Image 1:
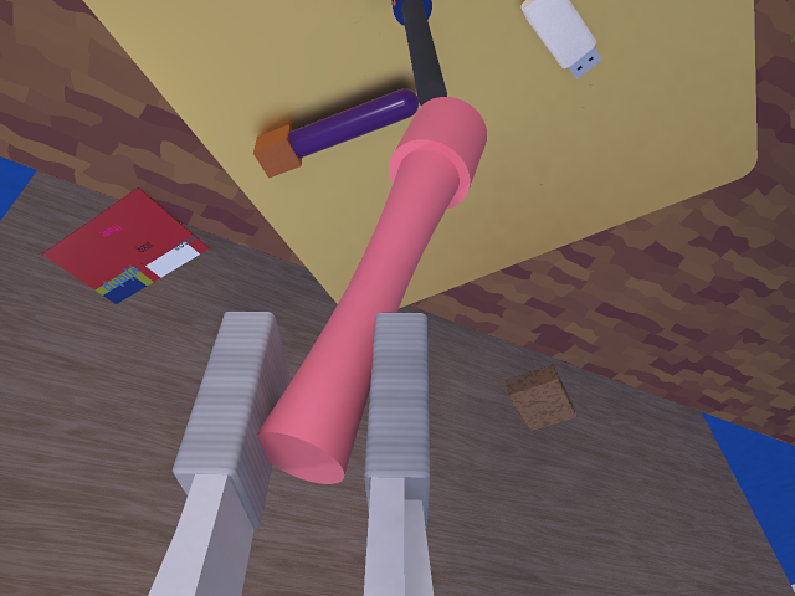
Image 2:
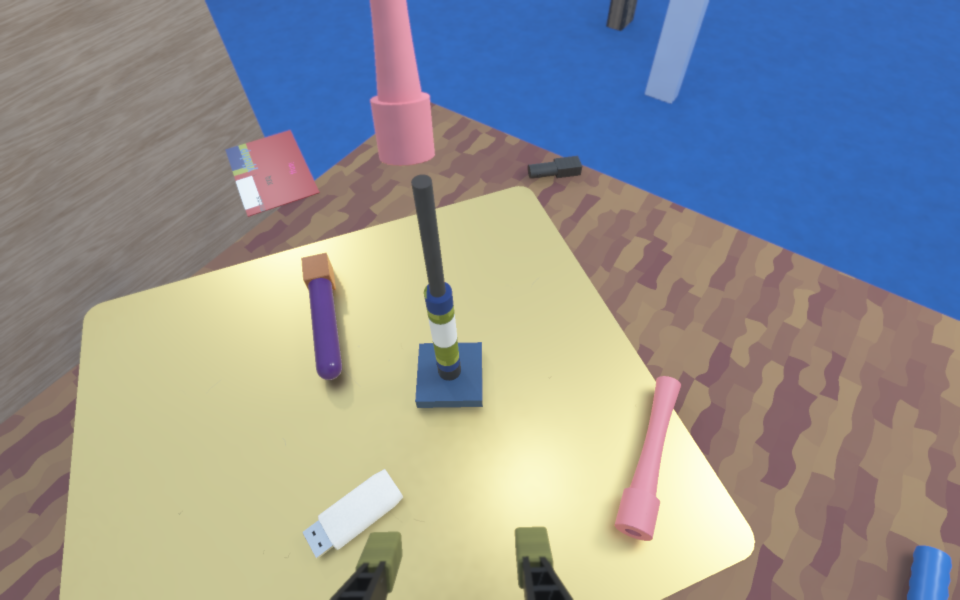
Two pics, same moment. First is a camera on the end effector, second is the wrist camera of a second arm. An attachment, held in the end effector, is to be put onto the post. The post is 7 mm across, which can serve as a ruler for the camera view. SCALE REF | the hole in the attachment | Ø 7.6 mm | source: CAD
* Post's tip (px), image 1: [432, 96]
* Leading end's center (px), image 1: [449, 132]
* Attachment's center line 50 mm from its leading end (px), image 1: [378, 286]
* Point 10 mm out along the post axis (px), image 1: [437, 116]
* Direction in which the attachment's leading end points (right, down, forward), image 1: [0.30, -0.71, 0.63]
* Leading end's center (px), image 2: [407, 156]
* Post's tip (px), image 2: [421, 181]
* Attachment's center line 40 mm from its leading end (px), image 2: [389, 10]
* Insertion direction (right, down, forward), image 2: [0.02, 0.57, 0.82]
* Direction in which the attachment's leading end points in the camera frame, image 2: [0.04, 0.83, 0.56]
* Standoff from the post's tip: 12.2 mm
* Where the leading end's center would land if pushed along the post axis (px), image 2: [412, 186]
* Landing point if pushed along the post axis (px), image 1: [443, 107]

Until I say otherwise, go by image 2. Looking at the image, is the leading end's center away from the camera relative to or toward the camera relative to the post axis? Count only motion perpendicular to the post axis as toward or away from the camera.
Toward

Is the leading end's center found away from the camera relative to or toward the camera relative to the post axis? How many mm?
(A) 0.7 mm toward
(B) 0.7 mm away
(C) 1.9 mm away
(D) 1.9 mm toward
D

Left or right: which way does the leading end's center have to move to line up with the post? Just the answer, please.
Right

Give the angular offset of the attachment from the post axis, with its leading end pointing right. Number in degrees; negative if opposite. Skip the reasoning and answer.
-2.3

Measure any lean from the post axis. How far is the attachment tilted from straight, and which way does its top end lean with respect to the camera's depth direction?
20.9 degrees, top end away from the camera

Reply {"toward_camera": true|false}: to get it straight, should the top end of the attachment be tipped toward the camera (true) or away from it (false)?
{"toward_camera": true}

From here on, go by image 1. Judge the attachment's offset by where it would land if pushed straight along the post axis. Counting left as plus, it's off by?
-1.9 mm

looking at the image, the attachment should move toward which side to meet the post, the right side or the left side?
the left side

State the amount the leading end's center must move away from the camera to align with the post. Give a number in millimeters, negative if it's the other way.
-3.3

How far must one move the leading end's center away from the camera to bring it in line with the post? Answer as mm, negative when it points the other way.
-3.3
